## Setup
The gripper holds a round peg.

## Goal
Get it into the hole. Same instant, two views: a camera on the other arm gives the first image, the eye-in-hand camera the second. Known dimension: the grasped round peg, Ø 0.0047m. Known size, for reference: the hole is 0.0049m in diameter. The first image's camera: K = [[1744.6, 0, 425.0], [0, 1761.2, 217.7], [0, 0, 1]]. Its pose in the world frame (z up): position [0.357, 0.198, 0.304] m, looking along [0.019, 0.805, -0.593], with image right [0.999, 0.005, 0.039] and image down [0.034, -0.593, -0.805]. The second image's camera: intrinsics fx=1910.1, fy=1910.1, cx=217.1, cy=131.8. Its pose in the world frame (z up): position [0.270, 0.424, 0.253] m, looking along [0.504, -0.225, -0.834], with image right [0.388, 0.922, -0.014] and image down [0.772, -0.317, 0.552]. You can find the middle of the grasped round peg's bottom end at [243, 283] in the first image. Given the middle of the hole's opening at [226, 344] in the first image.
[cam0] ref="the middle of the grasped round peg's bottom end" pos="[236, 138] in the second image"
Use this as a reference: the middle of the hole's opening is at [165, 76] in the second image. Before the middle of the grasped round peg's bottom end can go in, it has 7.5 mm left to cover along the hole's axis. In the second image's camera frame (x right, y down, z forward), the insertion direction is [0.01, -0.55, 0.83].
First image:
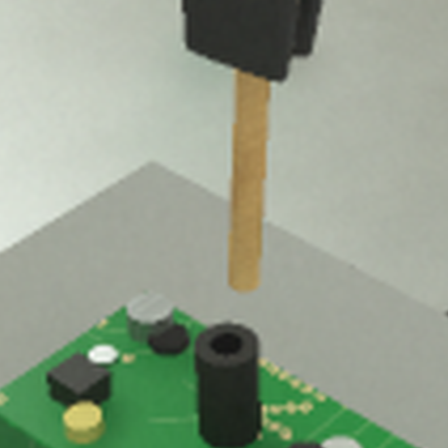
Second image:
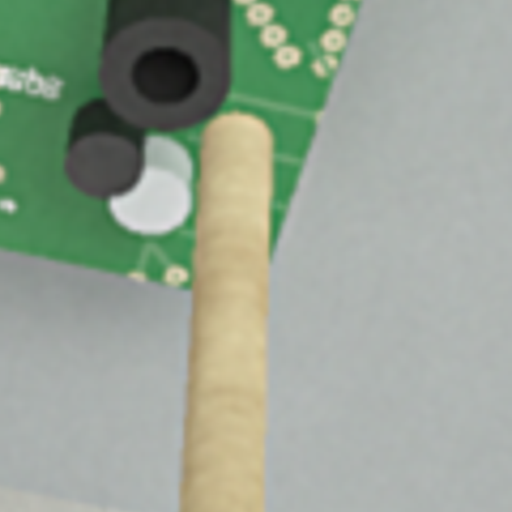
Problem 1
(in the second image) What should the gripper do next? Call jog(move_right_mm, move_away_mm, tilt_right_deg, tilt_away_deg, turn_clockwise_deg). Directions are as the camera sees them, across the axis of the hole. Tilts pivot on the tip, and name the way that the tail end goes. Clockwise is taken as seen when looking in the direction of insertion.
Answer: jog(-5.1, 0.0, 1, -4, 0)
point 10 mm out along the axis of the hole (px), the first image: [224, 289]
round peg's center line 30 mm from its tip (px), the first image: [251, 114]
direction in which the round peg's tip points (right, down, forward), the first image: [-0.10, 0.77, 0.63]
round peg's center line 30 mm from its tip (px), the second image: [222, 472]
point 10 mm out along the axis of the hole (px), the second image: [160, 155]
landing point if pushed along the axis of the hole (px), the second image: [237, 79]
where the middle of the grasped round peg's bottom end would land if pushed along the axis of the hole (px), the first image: [244, 324]
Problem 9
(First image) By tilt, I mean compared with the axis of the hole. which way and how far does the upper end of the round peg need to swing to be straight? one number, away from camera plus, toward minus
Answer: +3°
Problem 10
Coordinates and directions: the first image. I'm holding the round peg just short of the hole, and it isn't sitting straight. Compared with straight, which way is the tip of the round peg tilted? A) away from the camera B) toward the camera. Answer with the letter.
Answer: A
